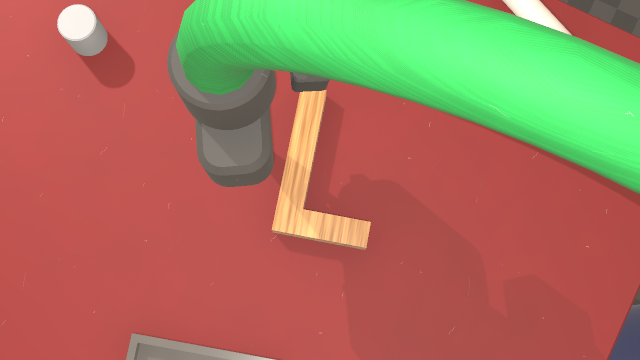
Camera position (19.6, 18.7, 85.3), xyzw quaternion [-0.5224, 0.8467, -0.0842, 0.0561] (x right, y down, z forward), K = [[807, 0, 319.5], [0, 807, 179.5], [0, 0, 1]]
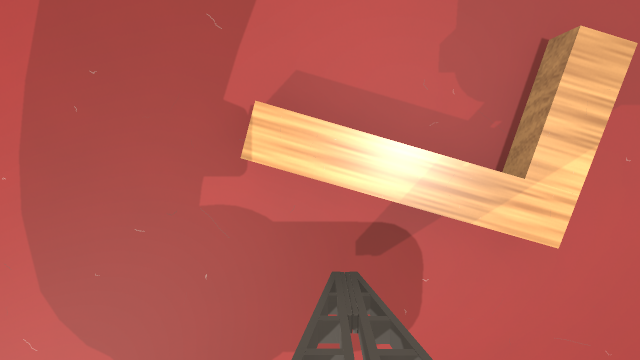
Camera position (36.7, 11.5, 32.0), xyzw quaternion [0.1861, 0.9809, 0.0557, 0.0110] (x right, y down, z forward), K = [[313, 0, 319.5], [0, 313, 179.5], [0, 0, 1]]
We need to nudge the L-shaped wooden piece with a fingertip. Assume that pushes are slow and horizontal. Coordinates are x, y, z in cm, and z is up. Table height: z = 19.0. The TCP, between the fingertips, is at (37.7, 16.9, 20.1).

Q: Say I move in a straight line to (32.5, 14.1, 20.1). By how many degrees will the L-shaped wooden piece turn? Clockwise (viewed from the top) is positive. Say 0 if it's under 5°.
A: 0

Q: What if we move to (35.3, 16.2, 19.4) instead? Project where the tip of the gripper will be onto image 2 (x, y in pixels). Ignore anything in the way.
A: (393, 237)

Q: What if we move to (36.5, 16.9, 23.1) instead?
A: (392, 306)

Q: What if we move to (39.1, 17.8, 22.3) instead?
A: (320, 346)

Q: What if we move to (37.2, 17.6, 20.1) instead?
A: (363, 292)
